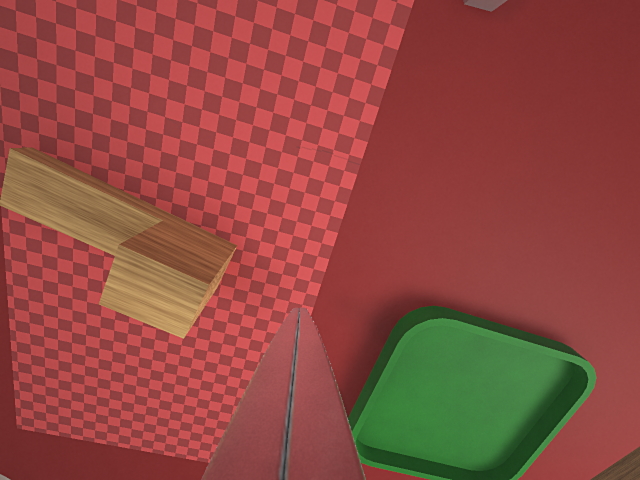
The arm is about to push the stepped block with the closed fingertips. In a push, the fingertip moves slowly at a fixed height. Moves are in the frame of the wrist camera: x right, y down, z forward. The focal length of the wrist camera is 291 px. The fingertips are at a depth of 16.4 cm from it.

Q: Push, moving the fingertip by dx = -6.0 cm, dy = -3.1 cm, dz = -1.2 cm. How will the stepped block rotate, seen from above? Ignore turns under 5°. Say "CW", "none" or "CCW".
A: CCW
